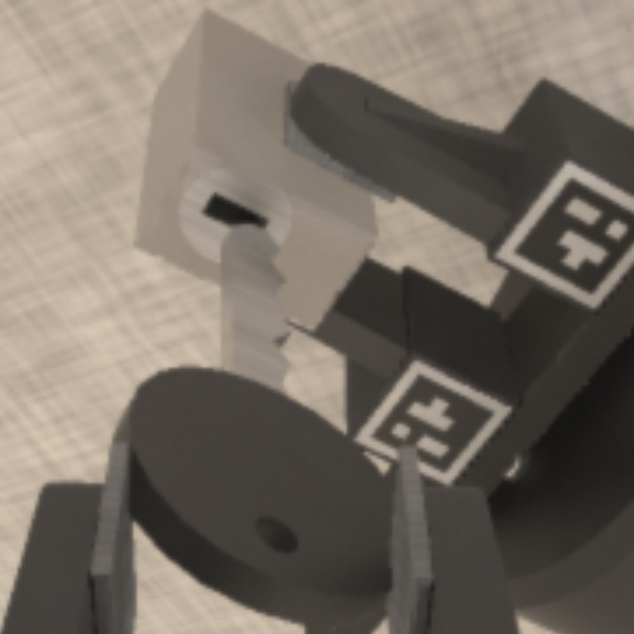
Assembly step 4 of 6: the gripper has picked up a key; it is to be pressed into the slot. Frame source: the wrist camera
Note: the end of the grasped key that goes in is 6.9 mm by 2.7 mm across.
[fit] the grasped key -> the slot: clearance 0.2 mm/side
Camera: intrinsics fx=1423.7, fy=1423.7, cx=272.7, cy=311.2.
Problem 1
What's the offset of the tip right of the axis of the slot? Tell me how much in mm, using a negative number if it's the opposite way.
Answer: 2.0

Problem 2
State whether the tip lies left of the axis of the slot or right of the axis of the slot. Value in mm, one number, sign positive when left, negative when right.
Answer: -2.0

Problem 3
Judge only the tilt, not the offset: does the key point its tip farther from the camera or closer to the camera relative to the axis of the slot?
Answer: farther

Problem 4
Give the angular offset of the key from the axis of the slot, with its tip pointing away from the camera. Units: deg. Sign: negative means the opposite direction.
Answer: 3

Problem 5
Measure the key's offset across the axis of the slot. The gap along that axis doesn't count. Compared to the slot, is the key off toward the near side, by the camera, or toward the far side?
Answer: Toward the far side, 1.5 mm.

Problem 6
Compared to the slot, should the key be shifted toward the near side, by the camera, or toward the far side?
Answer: Toward the near side, 1.5 mm.

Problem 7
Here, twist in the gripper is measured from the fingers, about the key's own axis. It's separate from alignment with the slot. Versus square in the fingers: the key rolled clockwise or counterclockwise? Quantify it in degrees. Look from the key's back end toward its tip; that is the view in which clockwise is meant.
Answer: clockwise, 28°
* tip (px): (253, 236)
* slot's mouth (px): (235, 216)
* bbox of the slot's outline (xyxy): [200, 191, 270, 240]
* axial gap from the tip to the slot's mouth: 1.9 mm
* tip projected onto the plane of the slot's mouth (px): (253, 228)
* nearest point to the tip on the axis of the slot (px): (235, 224)
